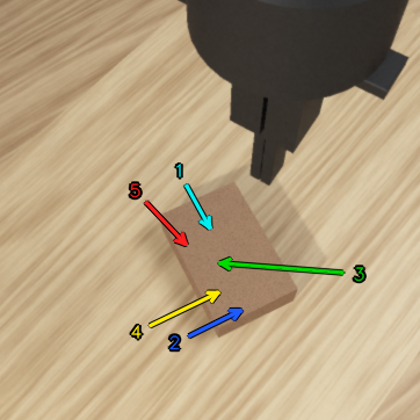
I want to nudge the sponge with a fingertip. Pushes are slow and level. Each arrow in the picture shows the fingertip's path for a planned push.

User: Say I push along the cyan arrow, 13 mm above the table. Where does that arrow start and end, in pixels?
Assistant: From [186, 185] to [209, 227]

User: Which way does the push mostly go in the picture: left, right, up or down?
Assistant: down

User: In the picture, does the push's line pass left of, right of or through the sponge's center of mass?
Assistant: Through it

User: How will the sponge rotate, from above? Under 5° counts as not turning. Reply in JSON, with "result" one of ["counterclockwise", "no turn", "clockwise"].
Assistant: {"result": "no turn"}
